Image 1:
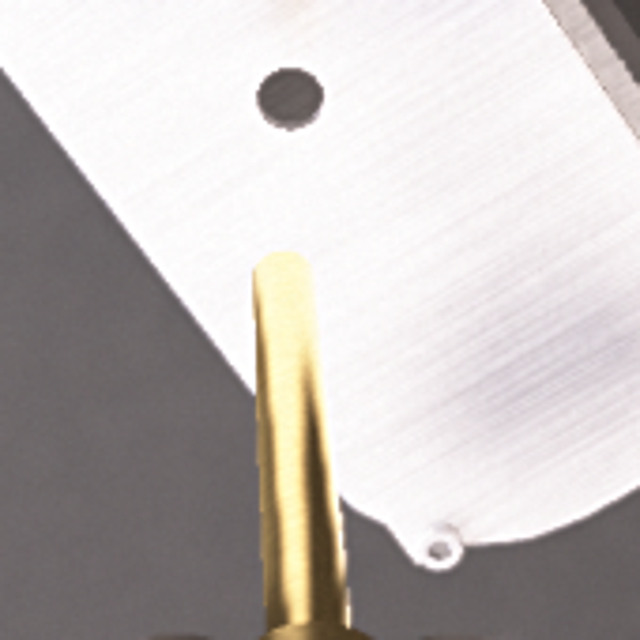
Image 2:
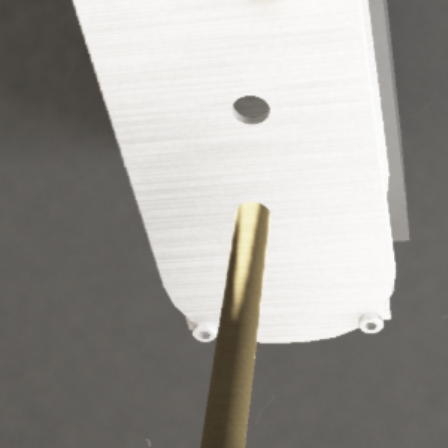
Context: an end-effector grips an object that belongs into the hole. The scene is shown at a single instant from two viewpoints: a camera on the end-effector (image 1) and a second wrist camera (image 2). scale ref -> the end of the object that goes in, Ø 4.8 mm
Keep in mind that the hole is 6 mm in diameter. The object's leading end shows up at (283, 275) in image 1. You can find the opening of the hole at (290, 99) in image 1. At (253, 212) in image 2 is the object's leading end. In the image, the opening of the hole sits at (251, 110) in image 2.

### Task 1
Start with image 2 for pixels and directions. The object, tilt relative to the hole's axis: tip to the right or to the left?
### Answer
right

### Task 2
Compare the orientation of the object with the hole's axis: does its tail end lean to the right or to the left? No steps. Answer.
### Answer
left

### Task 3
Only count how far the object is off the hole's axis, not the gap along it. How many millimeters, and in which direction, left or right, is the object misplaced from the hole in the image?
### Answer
1.5 mm, right

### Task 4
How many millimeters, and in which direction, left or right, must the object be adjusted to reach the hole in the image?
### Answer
1.5 mm, left

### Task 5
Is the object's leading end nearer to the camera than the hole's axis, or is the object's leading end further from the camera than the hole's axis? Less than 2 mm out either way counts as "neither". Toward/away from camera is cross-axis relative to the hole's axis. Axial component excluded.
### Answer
nearer

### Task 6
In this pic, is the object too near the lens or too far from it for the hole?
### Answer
Too near

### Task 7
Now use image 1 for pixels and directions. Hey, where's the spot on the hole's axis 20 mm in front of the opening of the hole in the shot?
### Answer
(287, 208)

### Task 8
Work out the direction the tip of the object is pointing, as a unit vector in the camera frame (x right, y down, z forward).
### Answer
[-0.05, -0.29, 0.96]

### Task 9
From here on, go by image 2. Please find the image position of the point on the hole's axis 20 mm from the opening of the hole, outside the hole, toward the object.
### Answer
(243, 203)

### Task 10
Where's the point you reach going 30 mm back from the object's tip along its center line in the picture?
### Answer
(229, 399)

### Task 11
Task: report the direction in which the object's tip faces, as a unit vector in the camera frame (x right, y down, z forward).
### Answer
[0.12, -0.59, 0.80]

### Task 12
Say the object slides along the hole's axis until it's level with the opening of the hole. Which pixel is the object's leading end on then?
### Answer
(261, 96)

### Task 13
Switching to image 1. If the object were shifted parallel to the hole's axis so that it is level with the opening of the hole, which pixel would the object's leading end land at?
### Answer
(287, 134)

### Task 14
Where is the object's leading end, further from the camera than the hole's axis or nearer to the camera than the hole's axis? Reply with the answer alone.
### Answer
further

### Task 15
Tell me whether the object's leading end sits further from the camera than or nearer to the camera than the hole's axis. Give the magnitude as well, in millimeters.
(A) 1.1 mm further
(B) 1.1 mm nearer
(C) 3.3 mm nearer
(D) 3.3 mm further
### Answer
D
